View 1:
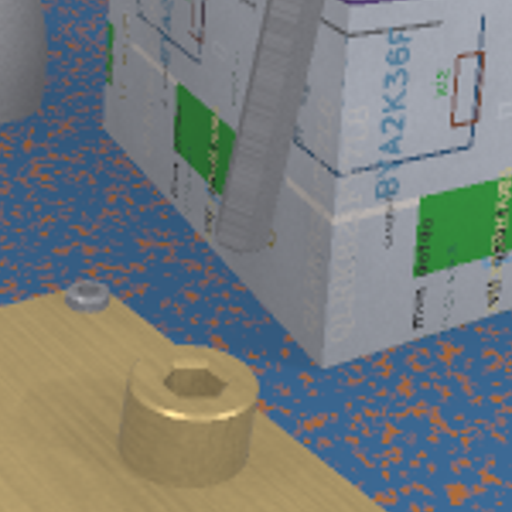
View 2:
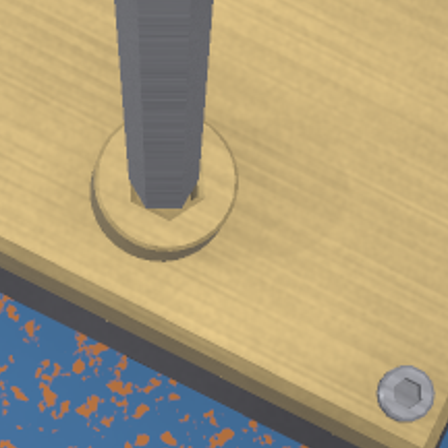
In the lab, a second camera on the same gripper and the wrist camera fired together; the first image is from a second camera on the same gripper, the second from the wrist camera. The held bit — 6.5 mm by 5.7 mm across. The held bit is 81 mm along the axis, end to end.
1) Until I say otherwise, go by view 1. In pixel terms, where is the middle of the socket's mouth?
(194, 378)
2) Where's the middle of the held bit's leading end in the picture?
(239, 240)
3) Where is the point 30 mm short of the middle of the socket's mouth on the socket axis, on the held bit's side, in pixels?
(236, 118)
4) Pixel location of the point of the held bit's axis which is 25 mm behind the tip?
(288, 31)
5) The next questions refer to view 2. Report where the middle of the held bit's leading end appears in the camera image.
(163, 180)
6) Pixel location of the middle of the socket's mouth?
(166, 179)
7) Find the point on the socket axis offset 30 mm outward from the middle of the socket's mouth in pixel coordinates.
(196, 119)
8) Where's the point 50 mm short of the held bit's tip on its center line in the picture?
(163, 23)
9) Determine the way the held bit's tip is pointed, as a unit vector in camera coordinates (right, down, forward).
[0.00, 0.19, 0.98]
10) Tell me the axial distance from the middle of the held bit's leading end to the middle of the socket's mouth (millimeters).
15 mm
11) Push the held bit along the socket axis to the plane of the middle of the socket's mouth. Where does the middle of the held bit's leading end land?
(150, 206)
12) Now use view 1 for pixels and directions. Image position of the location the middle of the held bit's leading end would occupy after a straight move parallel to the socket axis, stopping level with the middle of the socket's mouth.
(218, 371)
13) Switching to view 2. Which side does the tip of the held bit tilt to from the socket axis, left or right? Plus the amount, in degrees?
right, 5 degrees
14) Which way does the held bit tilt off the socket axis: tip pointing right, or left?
right
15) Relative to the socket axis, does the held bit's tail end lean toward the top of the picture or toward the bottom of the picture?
up
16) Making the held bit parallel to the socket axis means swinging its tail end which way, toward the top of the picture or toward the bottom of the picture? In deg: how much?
down, 2 degrees
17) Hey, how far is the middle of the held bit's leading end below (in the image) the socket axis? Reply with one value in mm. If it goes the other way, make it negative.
+3
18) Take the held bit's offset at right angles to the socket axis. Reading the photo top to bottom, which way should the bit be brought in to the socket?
Toward the top
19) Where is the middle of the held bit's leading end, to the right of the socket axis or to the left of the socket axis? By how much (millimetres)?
left, 2 mm
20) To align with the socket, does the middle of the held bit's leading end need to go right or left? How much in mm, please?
right, 2 mm
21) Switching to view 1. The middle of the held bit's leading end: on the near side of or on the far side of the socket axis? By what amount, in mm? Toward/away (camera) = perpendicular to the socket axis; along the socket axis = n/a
far side, 2 mm
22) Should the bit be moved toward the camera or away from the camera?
toward the camera
